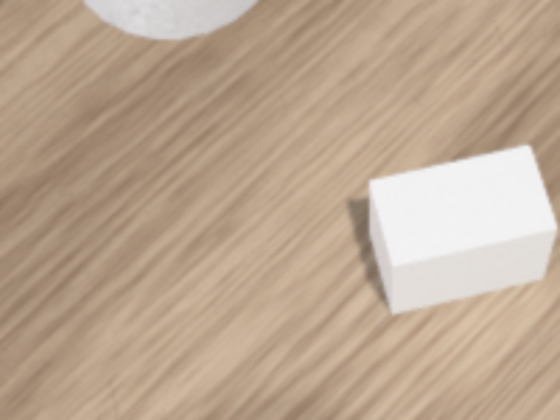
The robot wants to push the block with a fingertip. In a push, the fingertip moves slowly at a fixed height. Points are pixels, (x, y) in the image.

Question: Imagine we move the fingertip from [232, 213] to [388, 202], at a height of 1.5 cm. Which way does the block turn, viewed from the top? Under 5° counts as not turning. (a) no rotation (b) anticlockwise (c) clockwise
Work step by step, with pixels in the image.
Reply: In the image, it goes mostly right.
The center of mass is at [459, 231].
The push's line passes above the center of mass.
Pushing right, above the center of mass, turns it clockwise.
Answer: c
